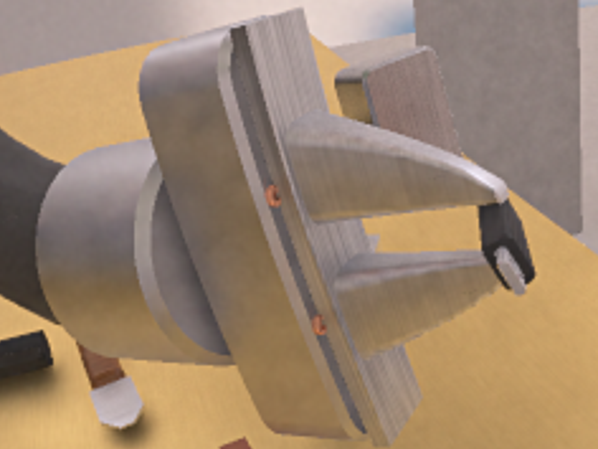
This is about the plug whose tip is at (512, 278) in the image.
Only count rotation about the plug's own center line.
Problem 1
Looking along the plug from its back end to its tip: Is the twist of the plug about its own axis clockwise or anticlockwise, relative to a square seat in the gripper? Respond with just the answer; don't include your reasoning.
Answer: Clockwise
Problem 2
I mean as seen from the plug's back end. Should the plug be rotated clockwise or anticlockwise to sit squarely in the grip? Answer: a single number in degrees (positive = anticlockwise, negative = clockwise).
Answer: 16.1
